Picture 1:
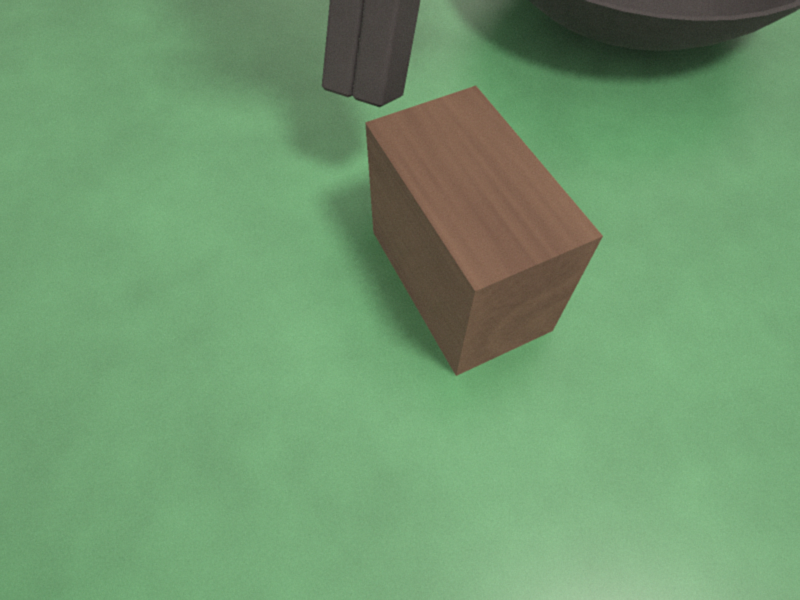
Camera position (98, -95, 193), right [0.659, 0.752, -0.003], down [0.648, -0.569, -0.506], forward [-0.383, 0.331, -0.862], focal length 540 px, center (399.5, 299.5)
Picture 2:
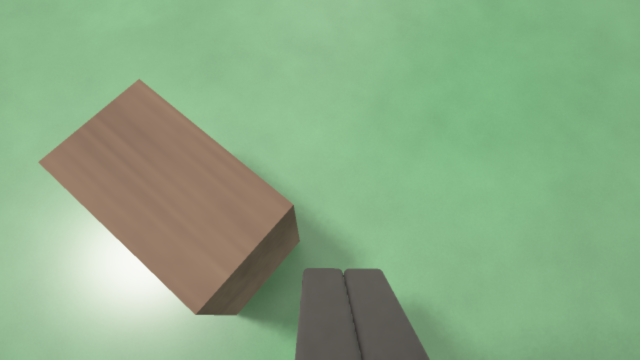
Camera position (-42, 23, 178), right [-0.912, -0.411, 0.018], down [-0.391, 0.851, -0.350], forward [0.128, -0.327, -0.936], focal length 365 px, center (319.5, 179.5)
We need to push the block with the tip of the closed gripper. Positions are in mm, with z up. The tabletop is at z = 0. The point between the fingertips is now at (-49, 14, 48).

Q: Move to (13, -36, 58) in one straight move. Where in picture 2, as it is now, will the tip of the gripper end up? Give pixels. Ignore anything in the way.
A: (246, 102)

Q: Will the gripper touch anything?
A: Yes.

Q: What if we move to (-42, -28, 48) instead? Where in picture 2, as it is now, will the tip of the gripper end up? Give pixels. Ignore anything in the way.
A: (367, 186)

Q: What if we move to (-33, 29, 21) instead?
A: (286, 322)
